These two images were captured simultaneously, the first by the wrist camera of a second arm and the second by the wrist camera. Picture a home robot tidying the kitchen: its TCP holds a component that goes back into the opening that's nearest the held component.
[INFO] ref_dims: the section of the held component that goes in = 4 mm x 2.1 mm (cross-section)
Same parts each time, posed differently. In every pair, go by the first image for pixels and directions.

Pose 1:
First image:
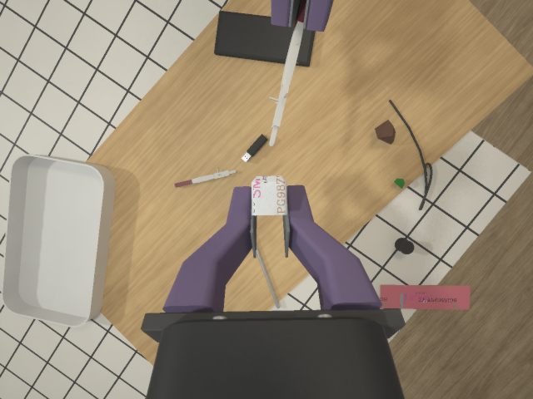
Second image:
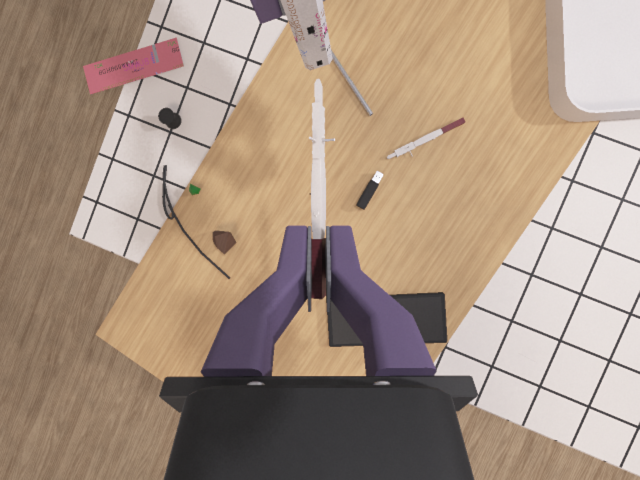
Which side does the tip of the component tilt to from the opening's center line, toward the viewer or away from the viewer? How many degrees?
Toward, 1°

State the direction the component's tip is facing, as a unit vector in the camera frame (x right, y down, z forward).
[-0.23, 0.97, 0.02]

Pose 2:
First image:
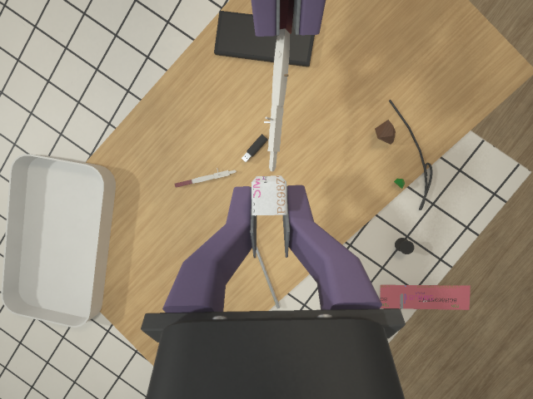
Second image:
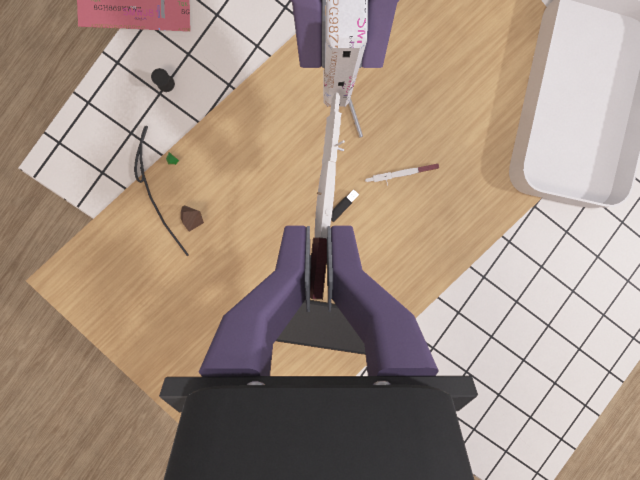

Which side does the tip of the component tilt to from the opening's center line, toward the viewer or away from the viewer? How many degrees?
Away, 10°

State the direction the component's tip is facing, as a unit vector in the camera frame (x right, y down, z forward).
[-0.08, 0.97, 0.21]
